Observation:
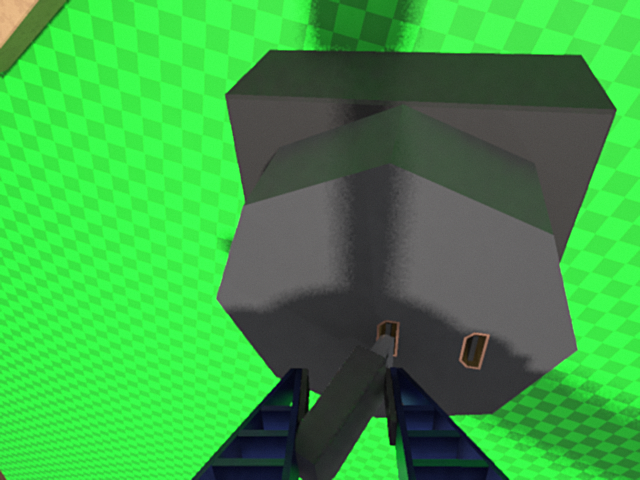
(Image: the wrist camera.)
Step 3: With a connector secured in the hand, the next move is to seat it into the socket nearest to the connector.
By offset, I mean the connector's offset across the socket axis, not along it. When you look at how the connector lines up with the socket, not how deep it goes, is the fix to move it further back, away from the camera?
No
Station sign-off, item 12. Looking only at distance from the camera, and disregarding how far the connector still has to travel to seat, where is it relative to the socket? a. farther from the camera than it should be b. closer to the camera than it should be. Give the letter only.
a
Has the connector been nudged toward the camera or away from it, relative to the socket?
Away from it
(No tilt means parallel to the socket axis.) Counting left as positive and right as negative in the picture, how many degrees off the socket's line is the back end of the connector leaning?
21°
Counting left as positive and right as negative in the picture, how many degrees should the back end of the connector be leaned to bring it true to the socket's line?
-21°
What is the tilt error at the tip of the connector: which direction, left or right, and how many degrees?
Right, 21°
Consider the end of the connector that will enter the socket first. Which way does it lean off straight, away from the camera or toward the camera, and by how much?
Toward the camera, 4°
